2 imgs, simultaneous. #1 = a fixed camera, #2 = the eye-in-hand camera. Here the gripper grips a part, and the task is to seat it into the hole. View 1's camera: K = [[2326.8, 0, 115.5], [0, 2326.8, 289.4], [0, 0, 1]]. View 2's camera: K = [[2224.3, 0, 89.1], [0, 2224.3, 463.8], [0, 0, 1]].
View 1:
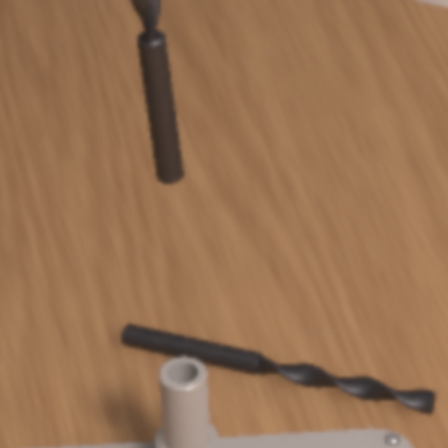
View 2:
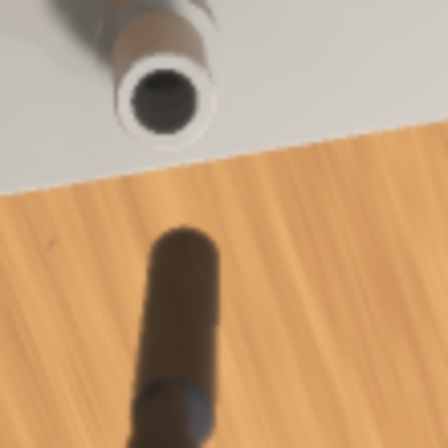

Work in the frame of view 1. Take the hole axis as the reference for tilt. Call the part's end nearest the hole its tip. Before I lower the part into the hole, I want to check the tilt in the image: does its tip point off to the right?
Yes
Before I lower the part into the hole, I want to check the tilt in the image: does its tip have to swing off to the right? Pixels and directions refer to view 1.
No
